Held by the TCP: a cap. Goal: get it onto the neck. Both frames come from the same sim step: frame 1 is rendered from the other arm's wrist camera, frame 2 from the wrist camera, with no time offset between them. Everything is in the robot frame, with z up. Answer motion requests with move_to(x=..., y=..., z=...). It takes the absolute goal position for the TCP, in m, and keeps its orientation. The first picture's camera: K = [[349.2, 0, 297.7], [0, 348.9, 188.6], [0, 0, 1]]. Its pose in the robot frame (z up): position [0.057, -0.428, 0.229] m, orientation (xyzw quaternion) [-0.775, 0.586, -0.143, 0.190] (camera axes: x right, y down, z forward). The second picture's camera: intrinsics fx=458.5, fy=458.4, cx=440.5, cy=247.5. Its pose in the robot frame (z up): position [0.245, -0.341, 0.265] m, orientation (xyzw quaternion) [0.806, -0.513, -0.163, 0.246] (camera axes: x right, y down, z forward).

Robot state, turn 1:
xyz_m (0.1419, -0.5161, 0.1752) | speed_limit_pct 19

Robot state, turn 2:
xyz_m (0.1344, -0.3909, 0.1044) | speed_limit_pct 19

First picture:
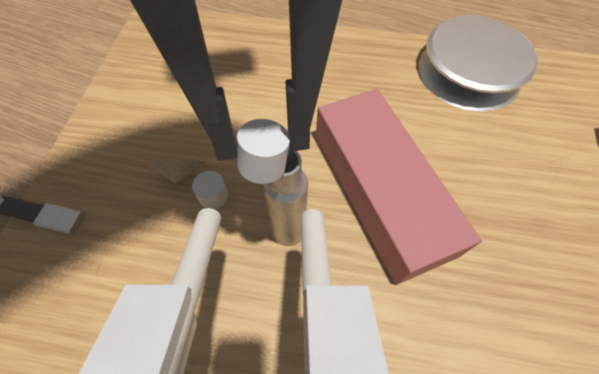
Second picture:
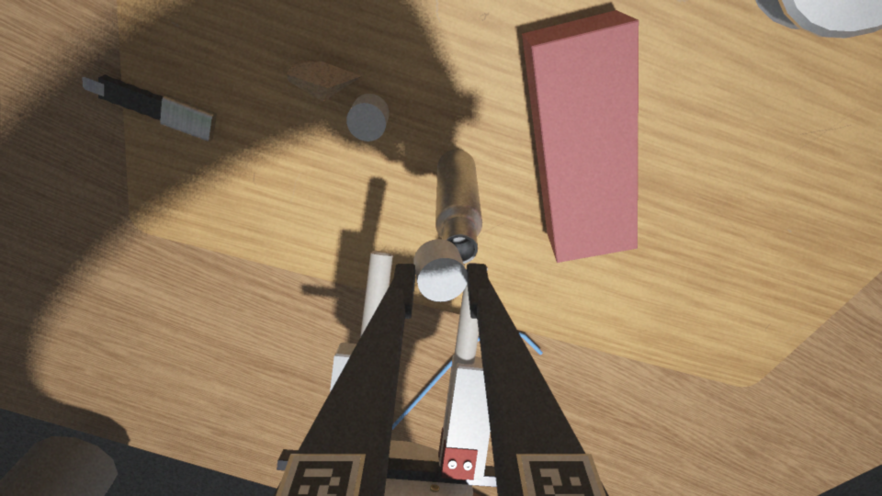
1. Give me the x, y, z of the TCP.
(0.1344, -0.3909, 0.1044)
